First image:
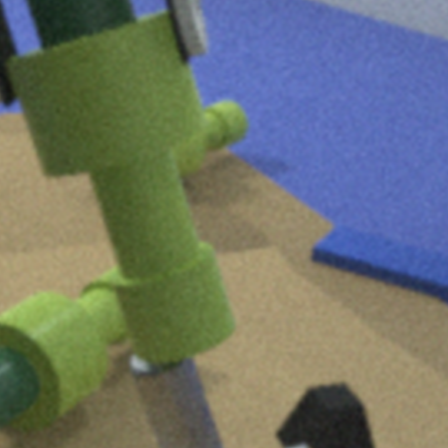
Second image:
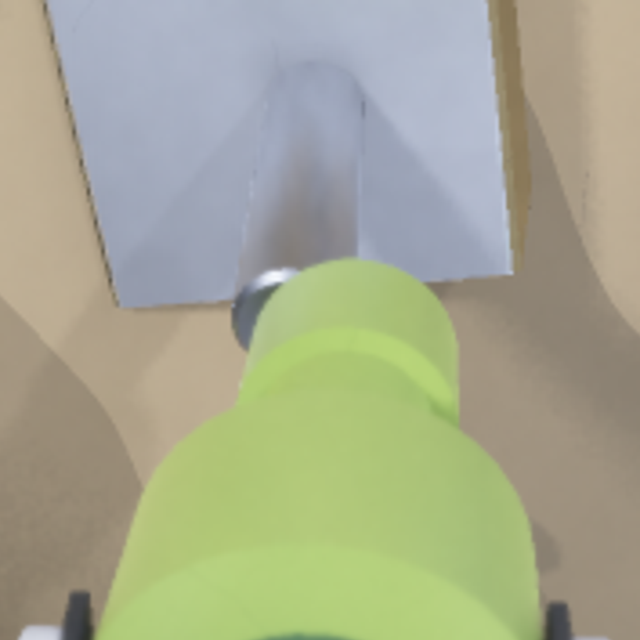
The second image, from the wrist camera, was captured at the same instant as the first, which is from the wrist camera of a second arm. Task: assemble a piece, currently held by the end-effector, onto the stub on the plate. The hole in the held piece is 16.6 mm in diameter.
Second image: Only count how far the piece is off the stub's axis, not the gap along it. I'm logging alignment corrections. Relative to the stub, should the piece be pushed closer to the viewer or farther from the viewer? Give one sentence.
It should be pushed closer to the viewer.
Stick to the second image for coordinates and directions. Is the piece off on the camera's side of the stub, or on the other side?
the other side
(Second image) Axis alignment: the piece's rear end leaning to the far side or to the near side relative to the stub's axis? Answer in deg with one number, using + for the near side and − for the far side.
11
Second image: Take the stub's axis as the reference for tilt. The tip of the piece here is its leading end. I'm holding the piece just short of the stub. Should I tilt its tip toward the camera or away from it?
Toward the camera.
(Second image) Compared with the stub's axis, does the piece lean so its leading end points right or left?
right
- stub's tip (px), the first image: [158, 354]
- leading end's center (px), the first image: [185, 339]
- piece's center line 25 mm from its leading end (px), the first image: [154, 242]
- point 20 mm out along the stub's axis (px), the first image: [133, 284]
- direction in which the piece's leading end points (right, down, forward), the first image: [0.29, 0.92, 0.25]
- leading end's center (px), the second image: [354, 353]
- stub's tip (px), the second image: [291, 325]
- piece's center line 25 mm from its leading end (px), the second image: [343, 452]
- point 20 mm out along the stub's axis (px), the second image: [281, 428]
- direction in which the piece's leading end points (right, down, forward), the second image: [0.06, -0.32, 0.94]
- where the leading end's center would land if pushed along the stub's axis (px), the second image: [355, 337]
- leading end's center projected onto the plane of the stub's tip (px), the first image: [189, 351]
